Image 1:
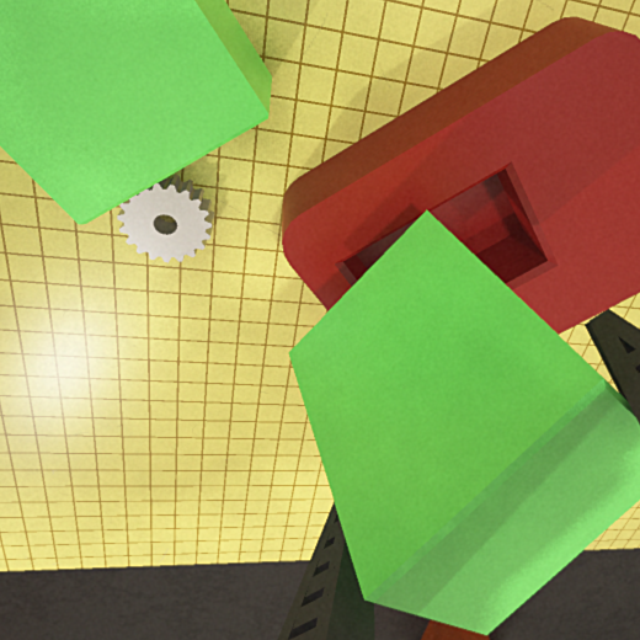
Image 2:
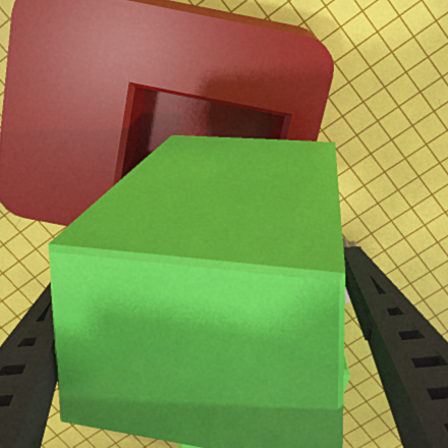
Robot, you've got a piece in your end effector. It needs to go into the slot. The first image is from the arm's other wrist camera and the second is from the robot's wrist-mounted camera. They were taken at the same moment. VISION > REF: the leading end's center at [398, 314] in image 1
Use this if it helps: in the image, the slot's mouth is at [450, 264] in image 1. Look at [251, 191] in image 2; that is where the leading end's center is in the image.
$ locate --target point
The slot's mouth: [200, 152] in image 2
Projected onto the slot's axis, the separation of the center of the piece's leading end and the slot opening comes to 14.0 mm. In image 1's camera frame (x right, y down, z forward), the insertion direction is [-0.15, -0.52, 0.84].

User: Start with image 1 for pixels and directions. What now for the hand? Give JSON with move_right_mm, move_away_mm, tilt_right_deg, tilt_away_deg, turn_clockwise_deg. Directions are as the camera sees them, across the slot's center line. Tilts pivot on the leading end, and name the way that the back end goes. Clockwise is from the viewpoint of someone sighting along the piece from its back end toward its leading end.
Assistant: {"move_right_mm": 19.8, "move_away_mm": 0.5, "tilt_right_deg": -11, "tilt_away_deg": -1, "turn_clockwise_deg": 13}
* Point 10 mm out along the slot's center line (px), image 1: [459, 282]
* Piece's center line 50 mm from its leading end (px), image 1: [482, 442]
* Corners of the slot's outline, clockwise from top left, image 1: [343, 265], [507, 171], [550, 264], [402, 343]
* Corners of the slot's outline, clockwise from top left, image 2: [133, 88], [285, 118], [263, 212], [118, 184]
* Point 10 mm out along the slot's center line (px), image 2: [197, 164]
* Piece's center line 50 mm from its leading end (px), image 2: [215, 285]
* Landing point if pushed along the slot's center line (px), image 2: [251, 172]
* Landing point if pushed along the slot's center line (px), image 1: [389, 286]
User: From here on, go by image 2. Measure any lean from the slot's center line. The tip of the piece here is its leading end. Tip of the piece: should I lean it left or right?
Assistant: Left.
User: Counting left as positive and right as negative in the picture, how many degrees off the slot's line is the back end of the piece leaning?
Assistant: 10°
